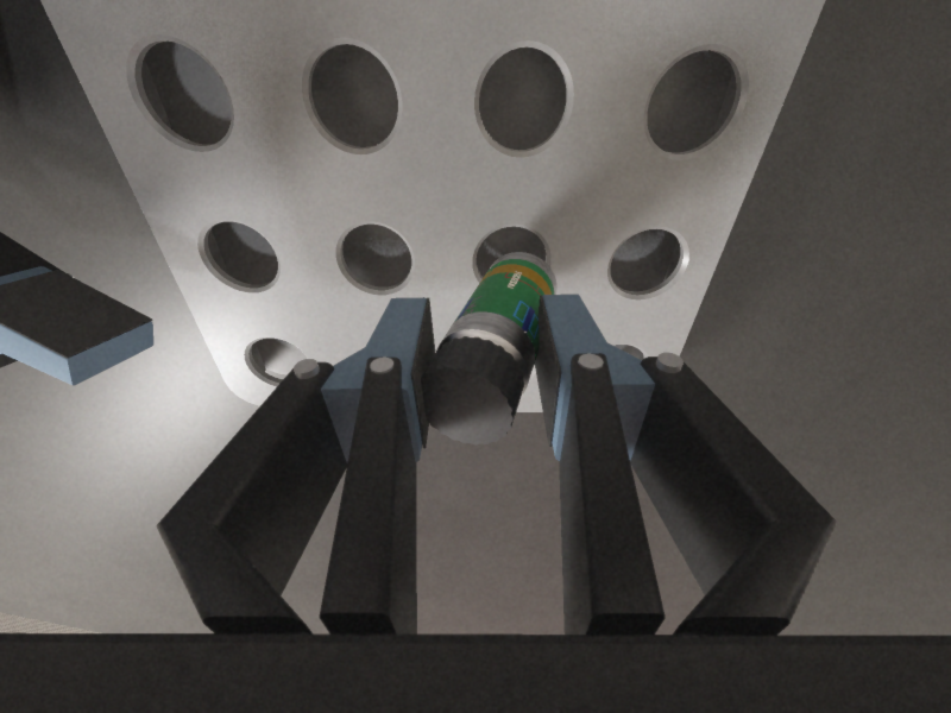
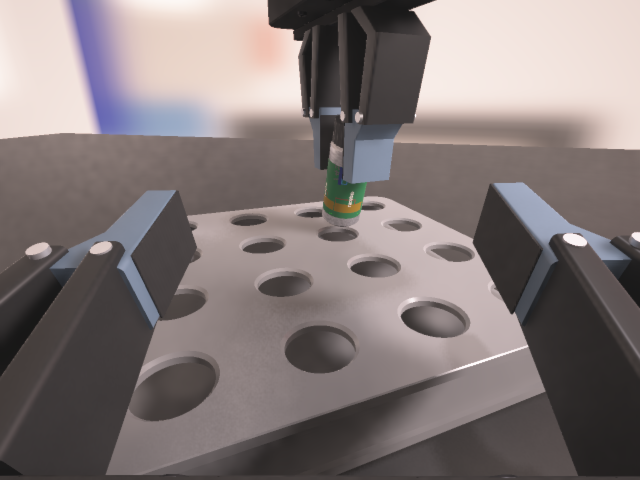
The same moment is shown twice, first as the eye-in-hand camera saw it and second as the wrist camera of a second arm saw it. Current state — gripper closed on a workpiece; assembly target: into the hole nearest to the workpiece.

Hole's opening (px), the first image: (511, 263)
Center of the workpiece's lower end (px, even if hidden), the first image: (522, 283)
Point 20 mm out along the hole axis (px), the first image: (515, 289)
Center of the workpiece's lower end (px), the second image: (340, 217)
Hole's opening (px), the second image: (337, 233)
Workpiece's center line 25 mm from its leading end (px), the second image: (345, 183)
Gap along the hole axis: 9 mm
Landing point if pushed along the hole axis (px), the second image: (339, 230)
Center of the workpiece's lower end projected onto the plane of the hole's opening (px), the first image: (520, 271)

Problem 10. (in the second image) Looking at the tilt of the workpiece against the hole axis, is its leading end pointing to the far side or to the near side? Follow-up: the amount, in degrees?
Far side, 16°

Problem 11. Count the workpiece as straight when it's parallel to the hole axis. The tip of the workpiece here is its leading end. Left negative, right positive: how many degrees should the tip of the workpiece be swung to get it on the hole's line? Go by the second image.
7°

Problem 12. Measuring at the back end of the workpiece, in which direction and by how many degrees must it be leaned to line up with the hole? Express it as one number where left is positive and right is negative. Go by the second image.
+7°

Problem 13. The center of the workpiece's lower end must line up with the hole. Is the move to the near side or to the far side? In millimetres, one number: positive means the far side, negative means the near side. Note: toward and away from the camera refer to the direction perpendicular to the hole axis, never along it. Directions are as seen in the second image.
-4

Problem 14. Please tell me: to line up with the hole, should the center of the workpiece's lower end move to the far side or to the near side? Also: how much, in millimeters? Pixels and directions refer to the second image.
Near side, 4 mm

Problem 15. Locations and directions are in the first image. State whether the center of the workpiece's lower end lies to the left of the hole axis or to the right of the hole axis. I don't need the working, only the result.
Right

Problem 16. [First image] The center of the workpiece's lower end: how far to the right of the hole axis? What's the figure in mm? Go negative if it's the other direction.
2
